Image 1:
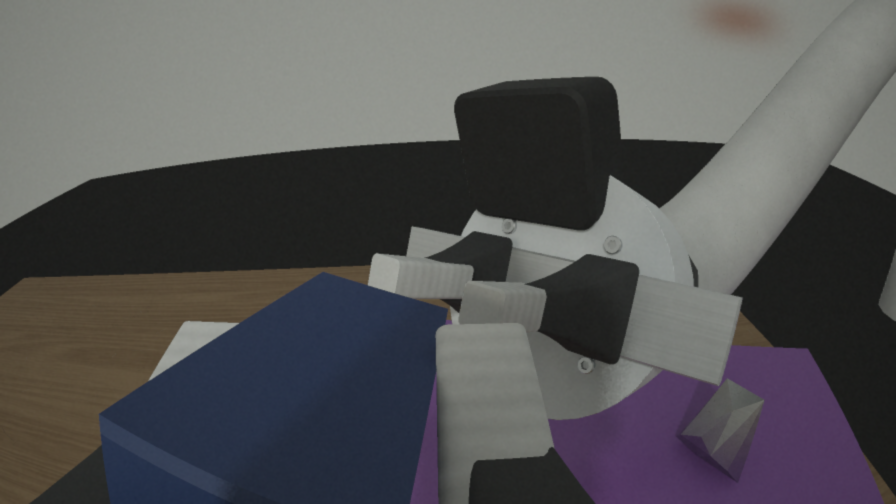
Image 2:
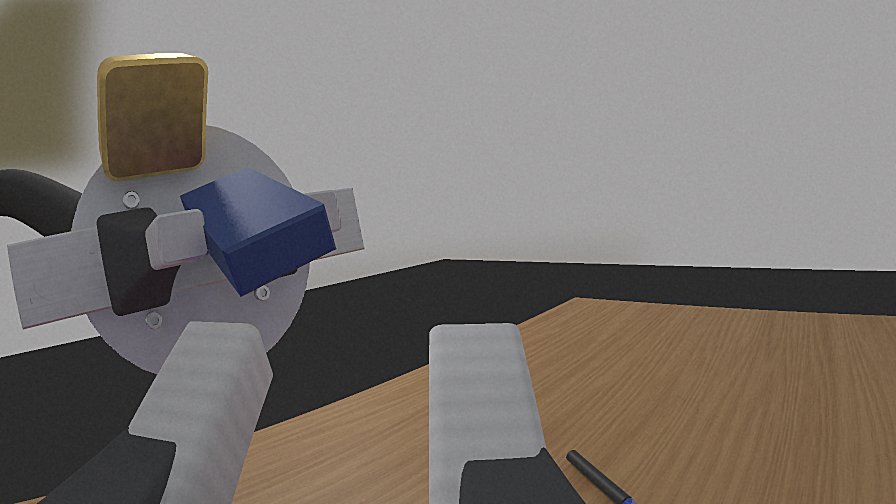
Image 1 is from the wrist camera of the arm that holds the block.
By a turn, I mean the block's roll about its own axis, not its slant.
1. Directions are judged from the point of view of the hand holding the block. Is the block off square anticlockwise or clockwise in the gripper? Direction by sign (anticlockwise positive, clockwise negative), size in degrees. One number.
-16
